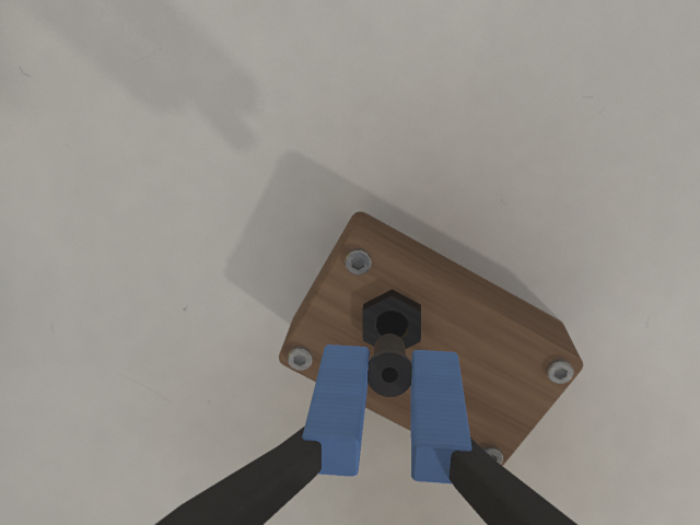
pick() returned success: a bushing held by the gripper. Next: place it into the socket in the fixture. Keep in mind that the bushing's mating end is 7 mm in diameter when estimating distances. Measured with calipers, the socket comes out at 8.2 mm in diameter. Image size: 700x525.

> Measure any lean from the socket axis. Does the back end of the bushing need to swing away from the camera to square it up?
Yes
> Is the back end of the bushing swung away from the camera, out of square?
No
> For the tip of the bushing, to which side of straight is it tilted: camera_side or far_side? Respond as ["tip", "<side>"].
["tip", "far_side"]
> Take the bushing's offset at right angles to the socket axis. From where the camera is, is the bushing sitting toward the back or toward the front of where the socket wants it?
front
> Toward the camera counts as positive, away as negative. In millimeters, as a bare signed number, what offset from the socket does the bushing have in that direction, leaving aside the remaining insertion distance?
5.1
